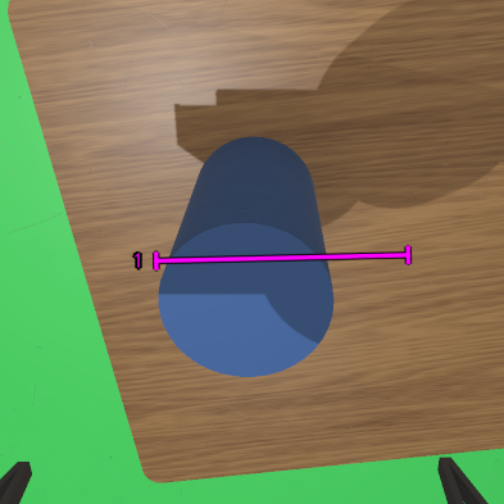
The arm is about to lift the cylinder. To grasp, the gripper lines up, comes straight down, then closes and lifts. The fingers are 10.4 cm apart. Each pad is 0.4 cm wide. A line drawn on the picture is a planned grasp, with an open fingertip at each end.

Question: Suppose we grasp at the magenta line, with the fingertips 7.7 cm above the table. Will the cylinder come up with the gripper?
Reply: Yes
